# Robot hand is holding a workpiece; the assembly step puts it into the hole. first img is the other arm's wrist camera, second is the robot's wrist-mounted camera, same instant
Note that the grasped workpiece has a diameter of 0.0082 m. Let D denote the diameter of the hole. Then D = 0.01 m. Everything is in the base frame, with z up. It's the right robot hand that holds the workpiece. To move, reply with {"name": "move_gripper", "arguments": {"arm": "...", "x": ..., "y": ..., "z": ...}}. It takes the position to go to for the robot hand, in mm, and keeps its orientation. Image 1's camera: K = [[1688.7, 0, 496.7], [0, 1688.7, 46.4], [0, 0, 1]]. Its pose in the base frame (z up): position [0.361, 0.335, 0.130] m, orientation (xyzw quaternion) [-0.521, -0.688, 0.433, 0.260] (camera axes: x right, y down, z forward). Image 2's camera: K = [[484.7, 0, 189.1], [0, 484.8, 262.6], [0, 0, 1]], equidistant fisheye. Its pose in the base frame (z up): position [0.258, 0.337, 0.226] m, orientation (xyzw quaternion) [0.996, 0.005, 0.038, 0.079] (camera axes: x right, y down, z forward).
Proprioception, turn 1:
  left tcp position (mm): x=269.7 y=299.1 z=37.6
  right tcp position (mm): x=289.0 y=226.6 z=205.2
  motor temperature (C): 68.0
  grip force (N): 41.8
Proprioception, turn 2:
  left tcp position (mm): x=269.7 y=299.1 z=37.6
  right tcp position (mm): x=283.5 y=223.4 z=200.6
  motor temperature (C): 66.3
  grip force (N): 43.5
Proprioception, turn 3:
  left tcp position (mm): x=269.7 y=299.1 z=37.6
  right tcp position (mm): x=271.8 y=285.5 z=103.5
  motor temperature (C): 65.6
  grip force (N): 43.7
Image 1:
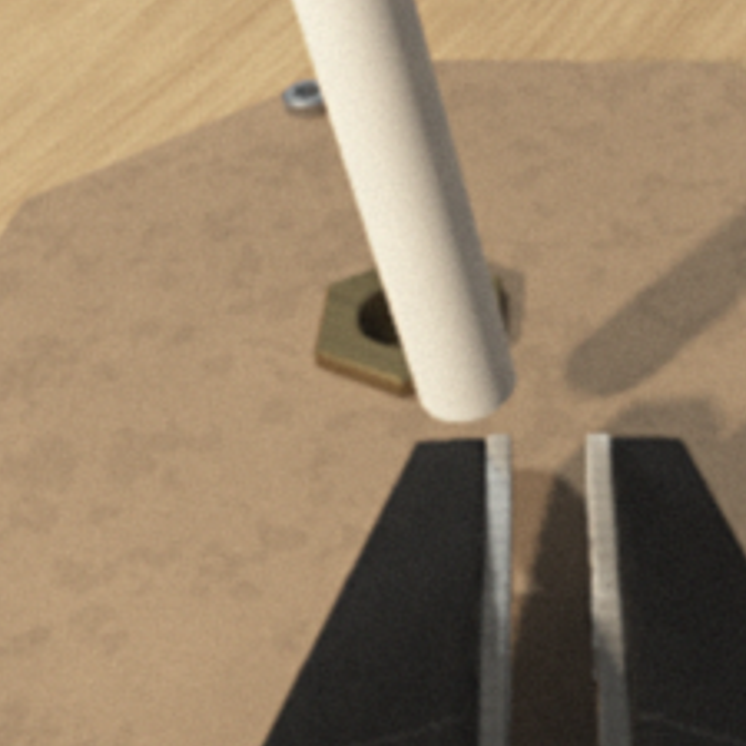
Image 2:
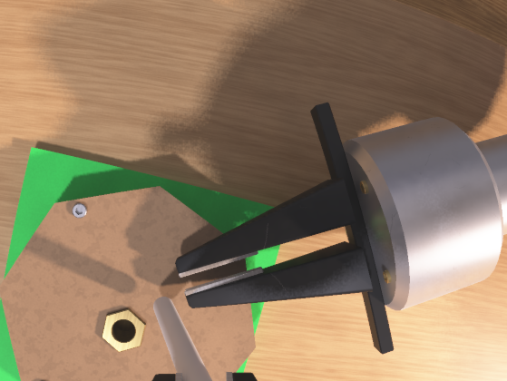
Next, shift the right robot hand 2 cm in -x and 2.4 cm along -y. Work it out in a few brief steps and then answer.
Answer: Now at x=271.8 y=285.5 z=103.5
Move by x=-20.0 y=-24.0 z=0.0
x: 271.8 - 20.0 = 251.8
y: 285.5 - 24.0 = 261.5
z: 103.5 + 0.0 = 103.5
Answer: {"name": "move_gripper", "arguments": {"arm": "right", "x": 251.8, "y": 261.5, "z": 103.5}}
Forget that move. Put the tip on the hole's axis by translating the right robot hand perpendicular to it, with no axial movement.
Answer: {"name": "move_gripper", "arguments": {"arm": "right", "x": 255.2, "y": 272.7, "z": 103.5}}
